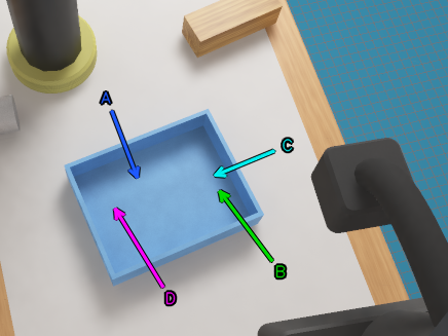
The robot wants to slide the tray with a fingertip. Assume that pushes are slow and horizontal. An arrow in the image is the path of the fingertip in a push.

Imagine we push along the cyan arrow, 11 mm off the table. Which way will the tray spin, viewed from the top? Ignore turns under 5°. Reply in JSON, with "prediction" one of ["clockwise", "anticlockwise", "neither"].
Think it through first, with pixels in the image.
The push goes from (273, 151) to (215, 175).
In the image, it goes mostly left.
The center of mass is at (161, 196).
The push's line passes through the center of mass.
Pushing left, through the center of mass, slides it with almost no turn.
Answer: {"prediction": "neither"}
